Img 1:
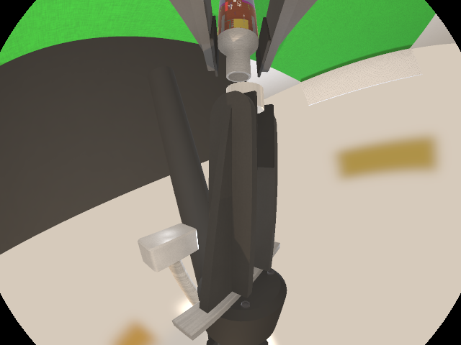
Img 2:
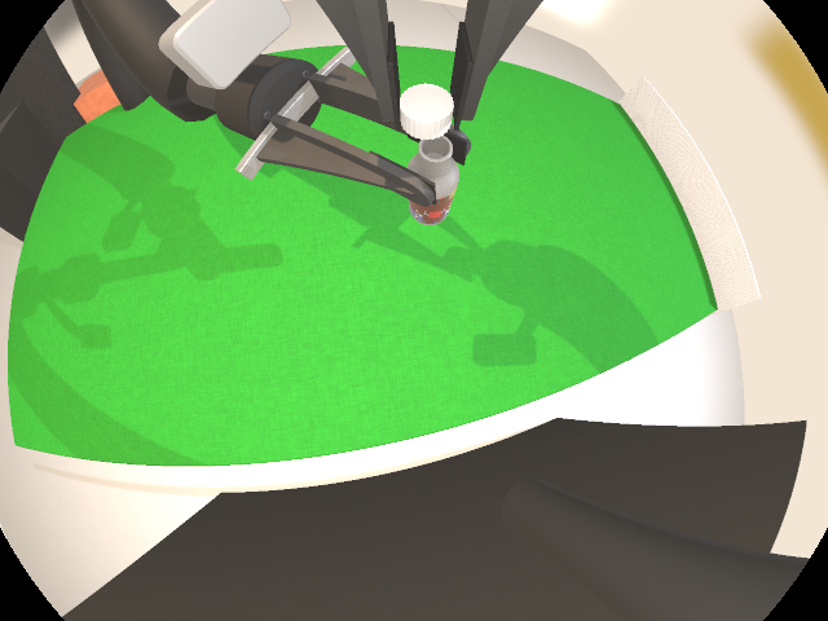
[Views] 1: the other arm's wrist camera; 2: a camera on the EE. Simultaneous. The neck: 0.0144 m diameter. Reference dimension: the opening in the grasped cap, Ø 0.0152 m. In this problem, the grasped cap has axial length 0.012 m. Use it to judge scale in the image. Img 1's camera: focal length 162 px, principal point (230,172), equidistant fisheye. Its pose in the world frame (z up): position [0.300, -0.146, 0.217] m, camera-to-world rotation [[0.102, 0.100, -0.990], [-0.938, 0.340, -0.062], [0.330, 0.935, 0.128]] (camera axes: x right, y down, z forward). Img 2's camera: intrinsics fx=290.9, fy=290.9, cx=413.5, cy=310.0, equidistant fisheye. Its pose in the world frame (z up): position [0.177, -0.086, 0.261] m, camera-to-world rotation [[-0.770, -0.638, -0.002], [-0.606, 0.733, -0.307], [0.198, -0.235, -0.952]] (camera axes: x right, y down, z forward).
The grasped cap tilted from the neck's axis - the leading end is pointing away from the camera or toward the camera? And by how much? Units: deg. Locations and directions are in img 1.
0 degrees

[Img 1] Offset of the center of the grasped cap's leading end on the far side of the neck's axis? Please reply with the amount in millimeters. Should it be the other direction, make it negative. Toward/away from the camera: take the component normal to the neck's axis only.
-6.7

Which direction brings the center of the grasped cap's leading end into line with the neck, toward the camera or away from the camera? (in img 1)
Away

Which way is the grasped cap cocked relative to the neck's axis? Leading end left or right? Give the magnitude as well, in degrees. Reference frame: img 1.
0 degrees
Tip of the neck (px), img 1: (238,77)
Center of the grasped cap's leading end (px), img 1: (244,89)
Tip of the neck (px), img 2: (435,147)
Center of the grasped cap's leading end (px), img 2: (425,120)
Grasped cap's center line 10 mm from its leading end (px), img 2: (426,104)
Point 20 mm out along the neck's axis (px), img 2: (438,120)
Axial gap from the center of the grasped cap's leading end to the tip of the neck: 11.3 mm
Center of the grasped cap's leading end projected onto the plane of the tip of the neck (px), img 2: (425,134)
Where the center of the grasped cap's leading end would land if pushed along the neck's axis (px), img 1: (244,71)
